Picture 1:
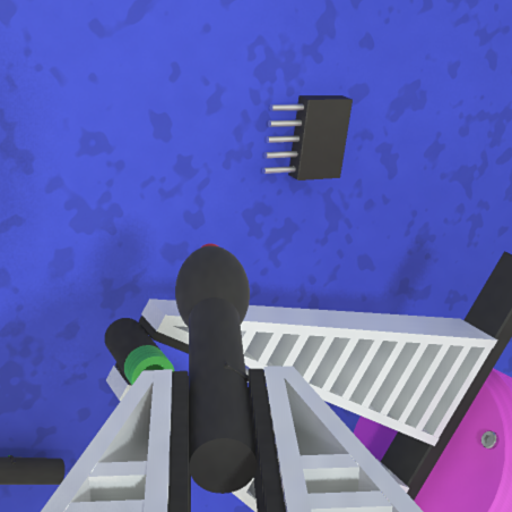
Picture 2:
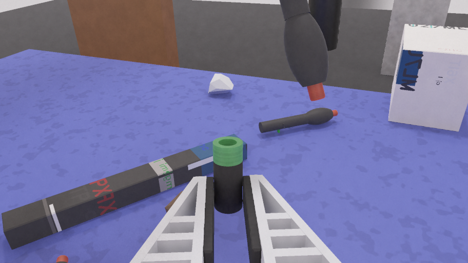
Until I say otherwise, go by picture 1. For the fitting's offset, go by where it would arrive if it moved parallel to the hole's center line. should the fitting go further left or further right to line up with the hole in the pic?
further left

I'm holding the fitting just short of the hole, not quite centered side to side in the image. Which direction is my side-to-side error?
Rightward.

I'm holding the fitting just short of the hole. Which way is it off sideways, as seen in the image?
Right.

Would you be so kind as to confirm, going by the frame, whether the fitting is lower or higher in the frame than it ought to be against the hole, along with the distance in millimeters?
Higher, 30.0 mm

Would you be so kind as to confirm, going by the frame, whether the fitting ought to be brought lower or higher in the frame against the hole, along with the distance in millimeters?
Lower, 30.0 mm

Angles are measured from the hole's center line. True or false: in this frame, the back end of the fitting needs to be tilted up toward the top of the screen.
True

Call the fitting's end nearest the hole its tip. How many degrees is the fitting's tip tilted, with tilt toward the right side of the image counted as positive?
20°
